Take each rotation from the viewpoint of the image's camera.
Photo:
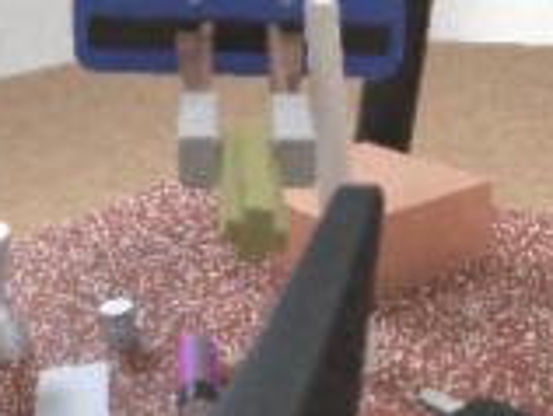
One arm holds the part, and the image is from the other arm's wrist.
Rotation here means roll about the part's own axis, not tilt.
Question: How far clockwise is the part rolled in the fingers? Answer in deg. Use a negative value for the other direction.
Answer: 12
